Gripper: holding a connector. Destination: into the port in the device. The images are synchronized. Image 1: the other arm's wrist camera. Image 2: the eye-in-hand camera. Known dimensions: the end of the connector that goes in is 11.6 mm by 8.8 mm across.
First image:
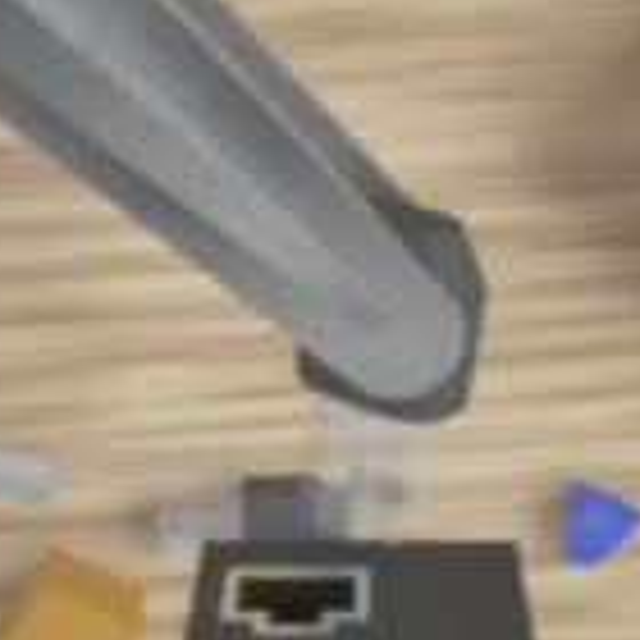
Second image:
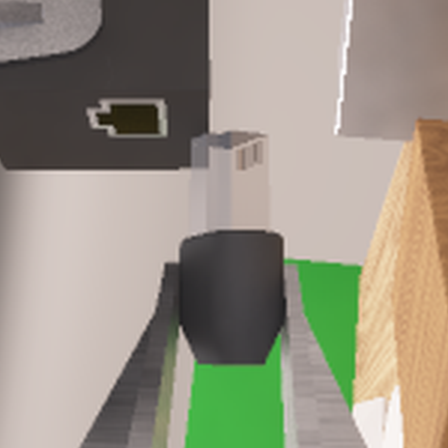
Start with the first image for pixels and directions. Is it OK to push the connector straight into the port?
Not yet. Tilt the connector's back end 7° left, pivoting on its tip. Roll it 29° counterclockwise, as seen from its back end. Move the connector 6.8 mm left and 13.9 mm towards the camera. Then push it straight in.
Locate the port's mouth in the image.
[296, 594]
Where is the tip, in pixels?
[361, 516]
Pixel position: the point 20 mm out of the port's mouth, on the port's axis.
[290, 410]
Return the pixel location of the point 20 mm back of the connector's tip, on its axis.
[386, 344]
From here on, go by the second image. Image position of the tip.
[230, 139]
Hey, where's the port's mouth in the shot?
[135, 118]
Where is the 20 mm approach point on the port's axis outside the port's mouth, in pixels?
[132, 251]
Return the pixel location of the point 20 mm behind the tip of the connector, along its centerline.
[230, 271]
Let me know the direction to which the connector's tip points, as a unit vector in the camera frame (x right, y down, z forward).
[0.00, -0.97, 0.23]
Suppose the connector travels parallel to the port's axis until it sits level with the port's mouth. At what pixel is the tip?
[230, 134]
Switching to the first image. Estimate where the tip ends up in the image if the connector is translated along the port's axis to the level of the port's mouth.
[361, 523]
